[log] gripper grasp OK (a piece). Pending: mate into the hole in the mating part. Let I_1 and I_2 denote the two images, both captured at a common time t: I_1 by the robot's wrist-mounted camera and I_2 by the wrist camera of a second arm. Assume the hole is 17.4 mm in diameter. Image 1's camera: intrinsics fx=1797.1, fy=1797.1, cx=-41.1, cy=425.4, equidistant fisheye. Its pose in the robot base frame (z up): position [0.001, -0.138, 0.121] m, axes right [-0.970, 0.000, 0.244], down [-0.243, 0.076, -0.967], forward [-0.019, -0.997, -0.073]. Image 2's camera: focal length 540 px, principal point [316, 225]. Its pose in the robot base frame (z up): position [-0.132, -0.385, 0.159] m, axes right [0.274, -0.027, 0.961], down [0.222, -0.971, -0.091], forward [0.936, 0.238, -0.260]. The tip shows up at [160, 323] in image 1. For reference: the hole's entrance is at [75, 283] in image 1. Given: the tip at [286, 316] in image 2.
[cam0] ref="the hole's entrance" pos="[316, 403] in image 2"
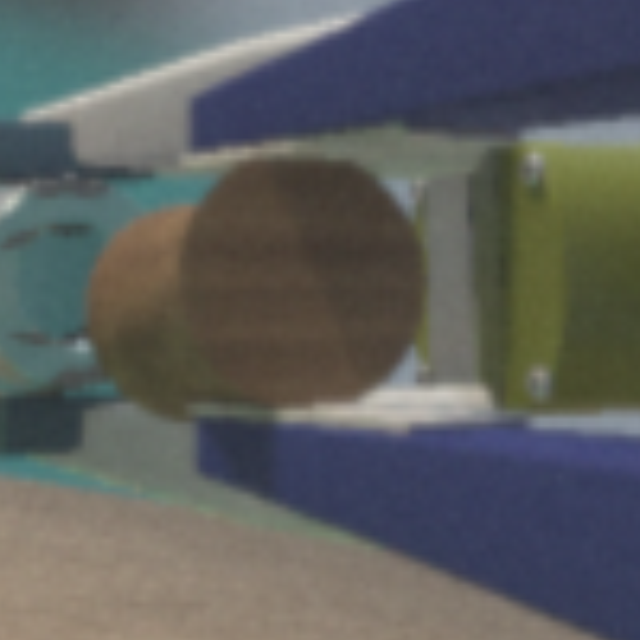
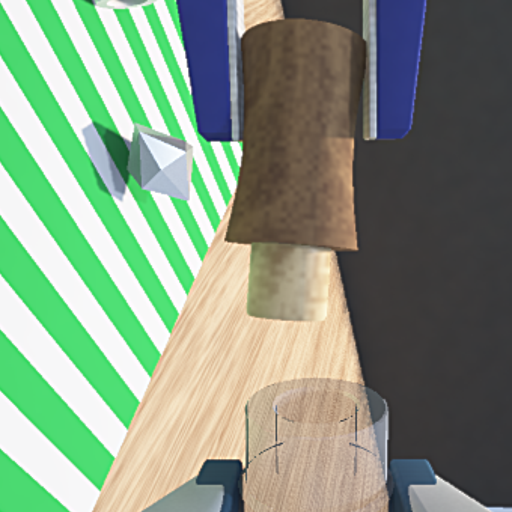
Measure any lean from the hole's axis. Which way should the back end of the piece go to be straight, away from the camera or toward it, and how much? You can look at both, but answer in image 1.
Away from the camera, 10 degrees.
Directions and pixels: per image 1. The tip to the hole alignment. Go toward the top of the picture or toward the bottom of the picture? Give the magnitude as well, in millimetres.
6.3 mm up
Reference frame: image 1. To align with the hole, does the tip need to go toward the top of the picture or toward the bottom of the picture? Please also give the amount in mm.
6.3 mm up
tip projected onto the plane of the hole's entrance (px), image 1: [100, 325]
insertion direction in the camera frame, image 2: [0.00, 1.00, 0.10]
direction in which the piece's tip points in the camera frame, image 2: [-0.07, 0.99, -0.08]
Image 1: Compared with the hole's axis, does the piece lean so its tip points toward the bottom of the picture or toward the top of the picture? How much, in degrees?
4 degrees down
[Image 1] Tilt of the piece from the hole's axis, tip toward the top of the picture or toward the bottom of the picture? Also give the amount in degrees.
4 degrees down
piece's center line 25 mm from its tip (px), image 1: [216, 306]
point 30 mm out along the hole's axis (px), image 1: [167, 274]
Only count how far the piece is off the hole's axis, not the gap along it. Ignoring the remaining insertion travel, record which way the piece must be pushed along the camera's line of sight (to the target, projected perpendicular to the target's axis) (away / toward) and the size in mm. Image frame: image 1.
Toward, 3.4 mm
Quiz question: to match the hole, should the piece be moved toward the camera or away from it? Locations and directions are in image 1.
Toward it
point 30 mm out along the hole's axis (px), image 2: [316, 265]
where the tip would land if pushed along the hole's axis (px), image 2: [286, 411]
